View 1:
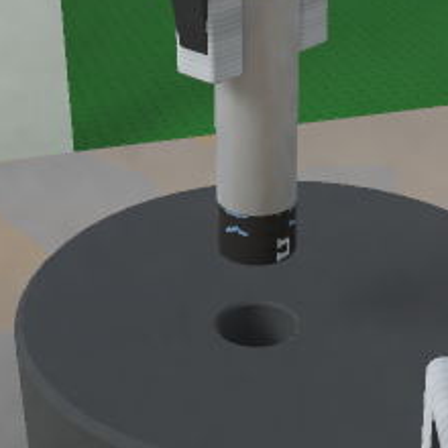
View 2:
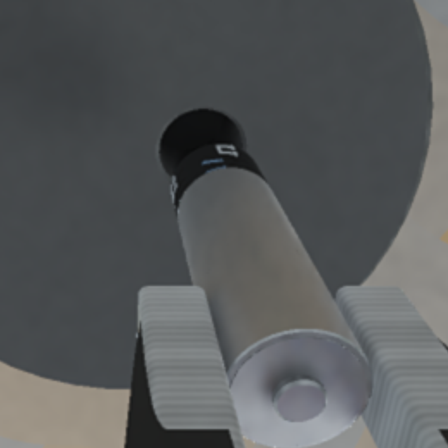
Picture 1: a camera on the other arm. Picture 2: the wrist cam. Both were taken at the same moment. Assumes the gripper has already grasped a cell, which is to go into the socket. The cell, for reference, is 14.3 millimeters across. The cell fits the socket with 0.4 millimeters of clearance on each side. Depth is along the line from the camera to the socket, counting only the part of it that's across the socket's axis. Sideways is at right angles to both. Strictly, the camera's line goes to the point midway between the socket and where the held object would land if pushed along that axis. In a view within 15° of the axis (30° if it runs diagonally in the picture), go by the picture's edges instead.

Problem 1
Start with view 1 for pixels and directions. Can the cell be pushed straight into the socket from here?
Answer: Yes. It's lined up and straight, so push it straight in.
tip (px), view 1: (257, 247)
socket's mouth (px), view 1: (256, 322)
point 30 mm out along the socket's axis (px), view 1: (256, 181)
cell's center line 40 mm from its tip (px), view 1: (256, 38)
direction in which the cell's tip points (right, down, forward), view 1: [-0.01, 0.87, 0.49]
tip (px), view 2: (215, 185)
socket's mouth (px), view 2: (201, 150)
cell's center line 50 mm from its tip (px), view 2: (297, 394)
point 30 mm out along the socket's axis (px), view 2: (228, 223)
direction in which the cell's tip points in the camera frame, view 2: [0.00, -0.43, 0.90]
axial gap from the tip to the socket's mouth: 16.6 mm
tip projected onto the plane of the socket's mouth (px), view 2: (202, 149)
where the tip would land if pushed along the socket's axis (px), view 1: (257, 323)
